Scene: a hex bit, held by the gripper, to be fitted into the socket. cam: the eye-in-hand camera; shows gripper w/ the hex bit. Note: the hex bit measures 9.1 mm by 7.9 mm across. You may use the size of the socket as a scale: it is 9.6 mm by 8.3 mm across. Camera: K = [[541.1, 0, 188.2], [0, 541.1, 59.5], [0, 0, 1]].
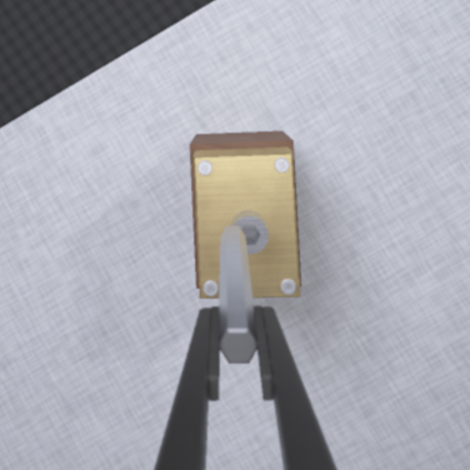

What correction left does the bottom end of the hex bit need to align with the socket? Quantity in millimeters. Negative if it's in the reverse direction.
-7.6
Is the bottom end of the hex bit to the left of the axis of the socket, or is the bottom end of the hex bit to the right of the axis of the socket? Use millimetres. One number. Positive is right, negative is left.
-7.6
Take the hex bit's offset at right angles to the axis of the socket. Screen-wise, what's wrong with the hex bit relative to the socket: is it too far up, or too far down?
It's too far up on the screen.
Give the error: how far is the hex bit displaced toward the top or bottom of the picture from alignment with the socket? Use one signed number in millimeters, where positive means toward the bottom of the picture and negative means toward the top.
-10.4 mm
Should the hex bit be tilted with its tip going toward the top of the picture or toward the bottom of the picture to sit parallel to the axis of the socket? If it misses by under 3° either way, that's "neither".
neither
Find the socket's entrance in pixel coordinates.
(249,235)
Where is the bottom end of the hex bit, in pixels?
(232,236)
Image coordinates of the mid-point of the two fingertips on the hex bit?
(236,314)
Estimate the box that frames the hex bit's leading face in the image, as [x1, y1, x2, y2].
[222, 226, 243, 245]
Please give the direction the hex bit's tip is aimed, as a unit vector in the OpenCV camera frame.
[0.07, 0.00, 1.00]
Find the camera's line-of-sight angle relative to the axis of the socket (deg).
16°
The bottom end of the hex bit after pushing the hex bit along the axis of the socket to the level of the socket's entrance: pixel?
(232,210)
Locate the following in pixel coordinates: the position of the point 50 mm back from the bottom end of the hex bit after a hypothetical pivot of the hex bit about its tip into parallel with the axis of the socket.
(234,287)
